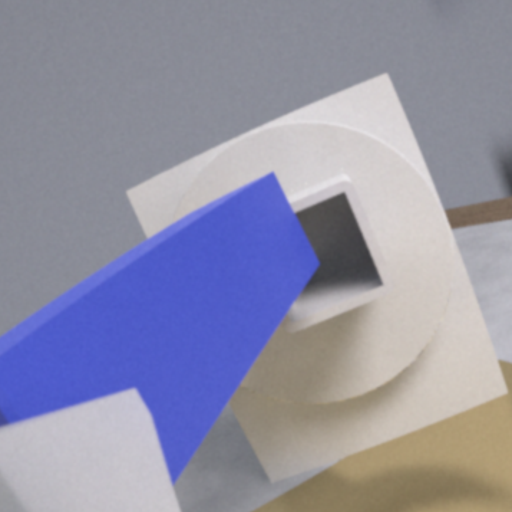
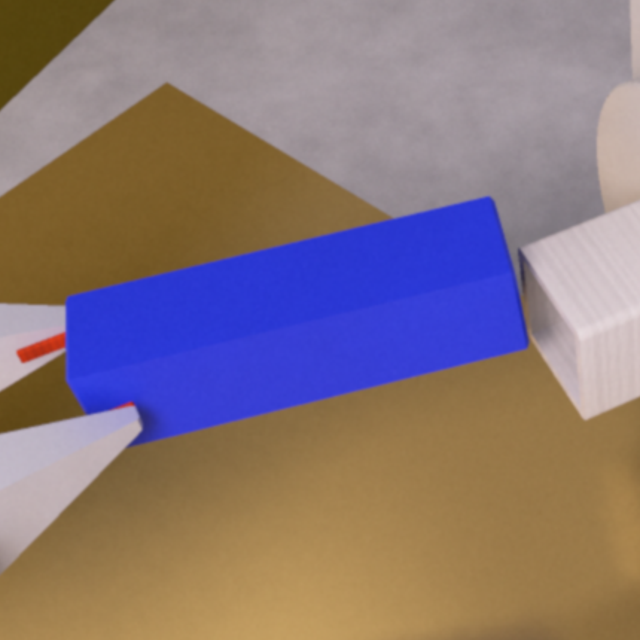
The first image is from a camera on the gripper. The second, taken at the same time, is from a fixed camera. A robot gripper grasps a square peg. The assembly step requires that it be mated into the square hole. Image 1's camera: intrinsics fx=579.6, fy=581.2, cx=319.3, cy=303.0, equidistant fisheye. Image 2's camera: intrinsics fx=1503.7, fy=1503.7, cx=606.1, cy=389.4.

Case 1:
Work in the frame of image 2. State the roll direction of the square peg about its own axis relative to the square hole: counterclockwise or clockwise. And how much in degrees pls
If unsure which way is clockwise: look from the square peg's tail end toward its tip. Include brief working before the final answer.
Across its tip, its midline runs from (502, 237) to (522, 307)
Matched to the square hole, that would run from (501, 235) to (522, 309)
So it's rolled about 2° counterclockwise
Answer: Counterclockwise, 2°

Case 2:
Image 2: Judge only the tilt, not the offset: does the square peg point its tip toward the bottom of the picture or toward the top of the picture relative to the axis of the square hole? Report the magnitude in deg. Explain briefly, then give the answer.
Tip at (512, 271)
50 mm back along its center line: (350, 310)
If it were straight, that would be at (359, 333)
The difference has a component of 24.9 px toward the top of the picture
At about 3.37 px/mm, that's 24.9 / 3.37 = 7.4 mm
Its tail end leans asin(7.4 / 50) = 9° that way, so its tip points toward the bottom of the picture
Answer: Down, 9°

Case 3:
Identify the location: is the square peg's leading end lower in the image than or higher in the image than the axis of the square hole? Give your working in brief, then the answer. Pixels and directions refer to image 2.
Tip at (512, 271), square hole at (552, 334)
Gap along the axis ≈ 4.6 mm
Pushed straight in, it lands at (525, 266)
Its miss has a component of 73.5 px toward the top of the picture
Scale that way ≈ 3.27 px/mm
Offset = 73.5 / 3.27 = 22.5 mm
Answer: Higher

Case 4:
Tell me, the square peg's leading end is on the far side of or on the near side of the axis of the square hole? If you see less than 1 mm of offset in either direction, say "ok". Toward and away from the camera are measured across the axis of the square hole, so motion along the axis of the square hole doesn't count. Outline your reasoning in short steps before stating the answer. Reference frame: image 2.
Tip at (512, 271), square hole at (552, 334)
Gap along the axis ≈ 4.6 mm
Pushed straight in, it lands at (525, 266)
Its miss has a component of 1.6 px to the near side
Scale that way ≈ 0.8 px/mm
Offset = 1.6 / 0.8 = 2.0 mm
Answer: Near side

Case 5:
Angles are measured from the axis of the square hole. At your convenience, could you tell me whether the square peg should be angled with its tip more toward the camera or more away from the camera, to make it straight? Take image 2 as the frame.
Away

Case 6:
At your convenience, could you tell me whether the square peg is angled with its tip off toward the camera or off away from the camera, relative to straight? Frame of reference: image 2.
Toward
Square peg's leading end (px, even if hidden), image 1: (254, 236)
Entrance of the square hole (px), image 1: (317, 258)
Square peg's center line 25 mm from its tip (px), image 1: (227, 260)
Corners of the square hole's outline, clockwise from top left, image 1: (250, 232), (344, 191), (383, 285), (291, 322)
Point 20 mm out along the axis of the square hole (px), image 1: (315, 270)
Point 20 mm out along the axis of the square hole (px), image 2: (493, 359)
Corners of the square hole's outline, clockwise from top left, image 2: (522, 259), (574, 335), (580, 409), (531, 334)
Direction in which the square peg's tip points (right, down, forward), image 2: [0.97, -0.24, 0.08]
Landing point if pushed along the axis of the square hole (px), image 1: (256, 234)

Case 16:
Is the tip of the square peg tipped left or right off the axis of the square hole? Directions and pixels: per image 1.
Right

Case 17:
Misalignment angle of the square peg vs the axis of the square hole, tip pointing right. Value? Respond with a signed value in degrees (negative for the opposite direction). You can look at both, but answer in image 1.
+11
